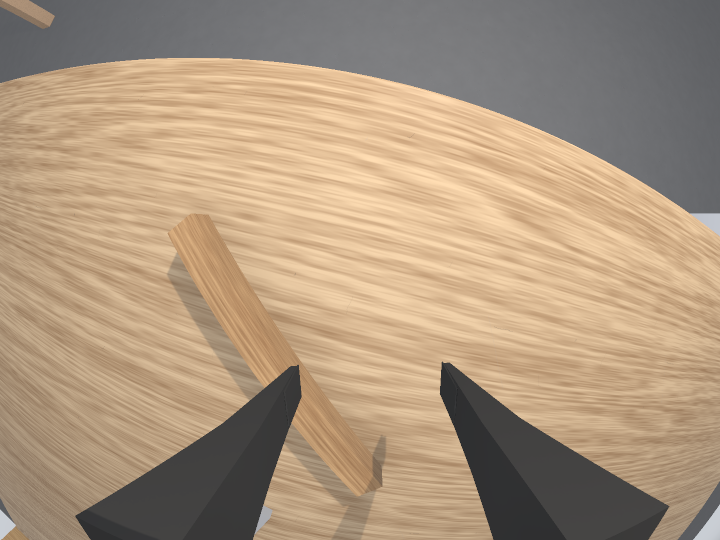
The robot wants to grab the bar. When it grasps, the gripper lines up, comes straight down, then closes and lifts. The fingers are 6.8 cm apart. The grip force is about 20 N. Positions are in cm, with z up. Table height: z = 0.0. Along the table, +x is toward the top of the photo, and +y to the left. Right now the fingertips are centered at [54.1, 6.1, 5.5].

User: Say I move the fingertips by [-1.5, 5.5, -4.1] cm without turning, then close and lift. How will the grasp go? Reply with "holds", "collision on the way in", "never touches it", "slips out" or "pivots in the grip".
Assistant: holds
